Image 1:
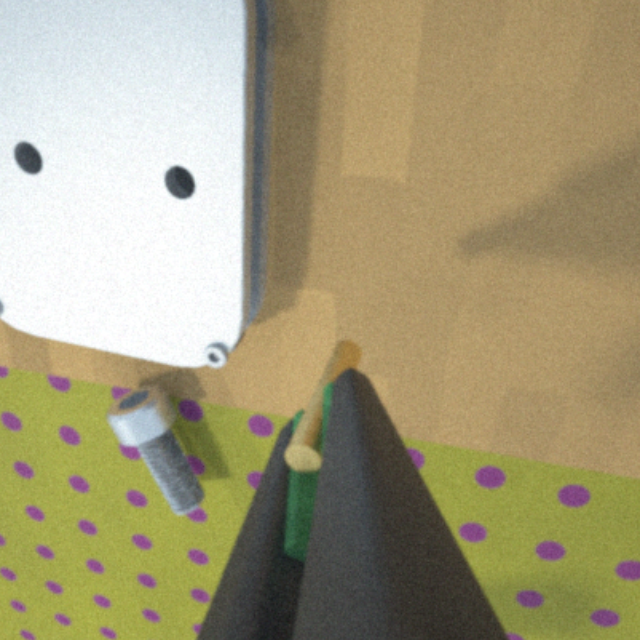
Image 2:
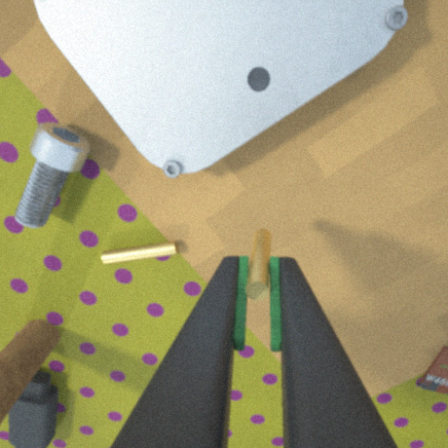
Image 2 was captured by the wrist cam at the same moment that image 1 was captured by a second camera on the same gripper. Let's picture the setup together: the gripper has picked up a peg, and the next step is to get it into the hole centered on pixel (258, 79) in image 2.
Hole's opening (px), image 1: [179, 182]
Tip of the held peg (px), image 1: [348, 352]
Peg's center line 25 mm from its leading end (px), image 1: [308, 445]
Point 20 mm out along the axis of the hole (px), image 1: [122, 216]
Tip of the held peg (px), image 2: [262, 236]
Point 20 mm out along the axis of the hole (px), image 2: [257, 82]
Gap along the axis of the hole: 10.9 mm
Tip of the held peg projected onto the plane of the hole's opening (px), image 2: [262, 221]
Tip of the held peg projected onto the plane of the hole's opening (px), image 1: [359, 323]

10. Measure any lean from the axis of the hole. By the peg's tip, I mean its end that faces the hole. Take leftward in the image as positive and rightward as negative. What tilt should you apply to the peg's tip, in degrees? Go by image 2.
3°

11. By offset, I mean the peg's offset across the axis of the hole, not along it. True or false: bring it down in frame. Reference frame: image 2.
False

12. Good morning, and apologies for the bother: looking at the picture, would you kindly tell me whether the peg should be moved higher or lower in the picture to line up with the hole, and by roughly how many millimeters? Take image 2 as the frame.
Higher, by 41.9 mm

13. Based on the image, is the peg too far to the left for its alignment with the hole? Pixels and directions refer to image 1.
No

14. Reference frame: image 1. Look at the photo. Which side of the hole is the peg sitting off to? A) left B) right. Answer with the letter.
B
